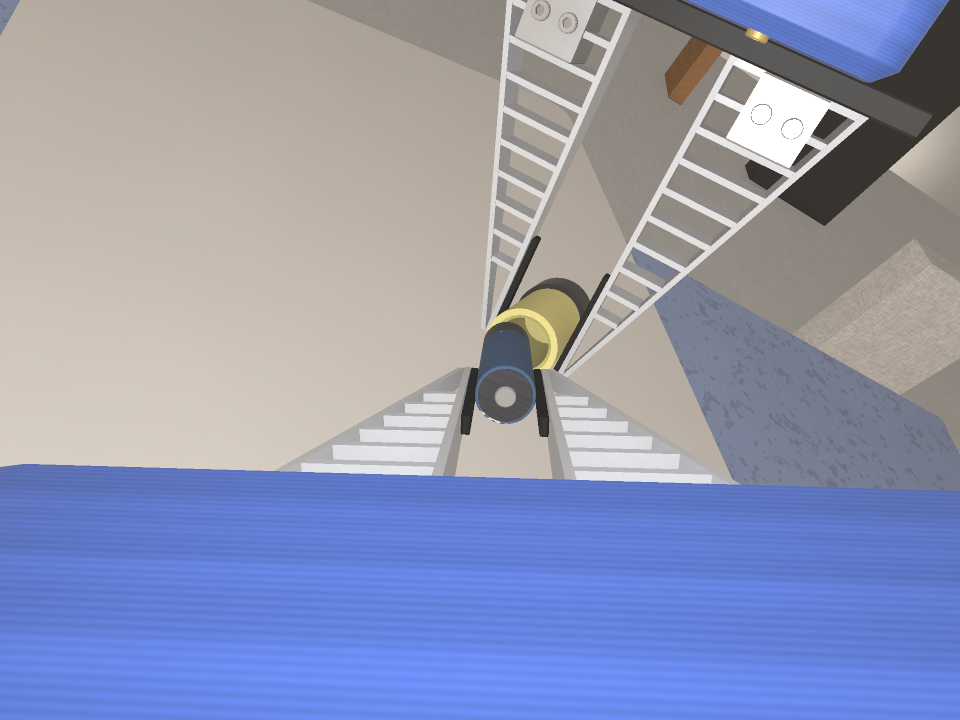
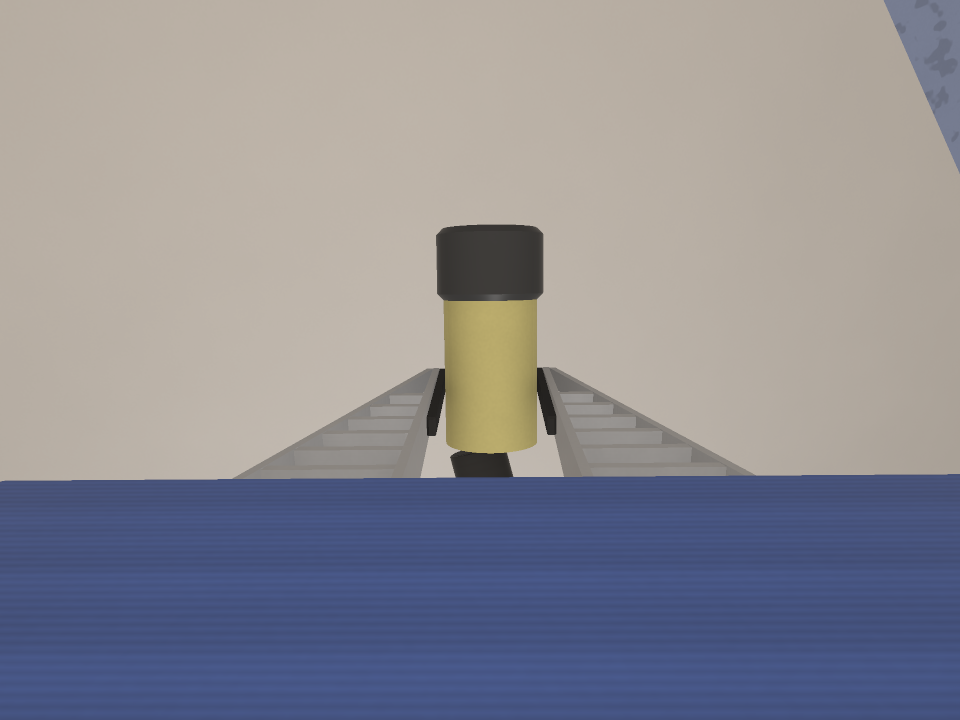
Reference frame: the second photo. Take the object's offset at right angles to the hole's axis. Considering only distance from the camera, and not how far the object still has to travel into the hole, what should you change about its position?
Move it closer to the camera
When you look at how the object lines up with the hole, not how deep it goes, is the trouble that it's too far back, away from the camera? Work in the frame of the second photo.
Yes
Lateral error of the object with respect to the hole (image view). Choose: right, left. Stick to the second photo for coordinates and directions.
Left
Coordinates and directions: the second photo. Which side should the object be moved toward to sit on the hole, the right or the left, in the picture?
right
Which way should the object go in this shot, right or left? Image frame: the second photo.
It should go right.
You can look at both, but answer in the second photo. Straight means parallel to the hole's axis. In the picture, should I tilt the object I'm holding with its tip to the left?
No
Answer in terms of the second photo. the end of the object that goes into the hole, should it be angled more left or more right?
right
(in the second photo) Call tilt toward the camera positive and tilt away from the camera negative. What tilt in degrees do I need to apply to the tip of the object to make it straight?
+9°
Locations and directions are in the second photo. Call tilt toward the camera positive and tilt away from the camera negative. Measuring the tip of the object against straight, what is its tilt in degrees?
-9°
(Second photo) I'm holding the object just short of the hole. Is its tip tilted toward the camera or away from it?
Away from the camera.
